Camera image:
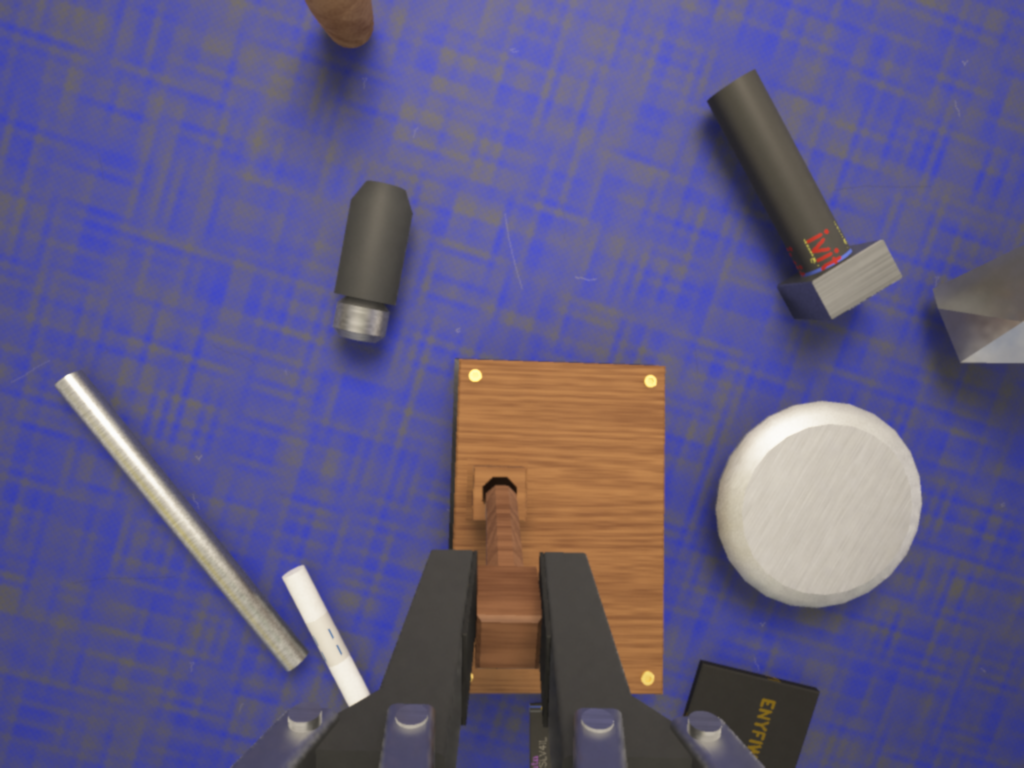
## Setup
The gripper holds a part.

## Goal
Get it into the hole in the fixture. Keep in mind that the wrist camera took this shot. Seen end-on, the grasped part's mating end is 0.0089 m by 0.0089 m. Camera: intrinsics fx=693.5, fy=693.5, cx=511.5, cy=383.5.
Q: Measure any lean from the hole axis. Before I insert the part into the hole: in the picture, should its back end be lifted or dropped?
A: Lifted

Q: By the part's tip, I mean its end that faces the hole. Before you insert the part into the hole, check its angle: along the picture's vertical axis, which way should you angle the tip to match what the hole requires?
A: Down

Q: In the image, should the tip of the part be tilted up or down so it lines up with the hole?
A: down

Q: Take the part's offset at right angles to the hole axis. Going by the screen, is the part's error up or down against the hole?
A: The error is down on the screen.

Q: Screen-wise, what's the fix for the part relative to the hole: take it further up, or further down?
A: Take it further up on the screen.

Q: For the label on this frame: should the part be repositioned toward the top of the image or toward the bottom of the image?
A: Top
